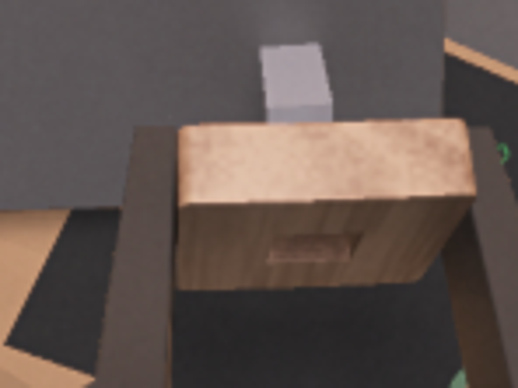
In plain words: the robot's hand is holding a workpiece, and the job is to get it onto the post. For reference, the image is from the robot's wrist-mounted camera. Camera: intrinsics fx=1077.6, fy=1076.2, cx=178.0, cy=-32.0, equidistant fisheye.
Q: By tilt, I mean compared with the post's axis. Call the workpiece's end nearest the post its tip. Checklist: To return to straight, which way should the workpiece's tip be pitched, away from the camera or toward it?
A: The tip should be pitched 34.0° away from the camera.
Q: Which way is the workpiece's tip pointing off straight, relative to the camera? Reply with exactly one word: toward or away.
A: toward
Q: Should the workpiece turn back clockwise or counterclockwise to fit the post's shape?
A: counterclockwise
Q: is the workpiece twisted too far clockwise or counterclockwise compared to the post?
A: clockwise
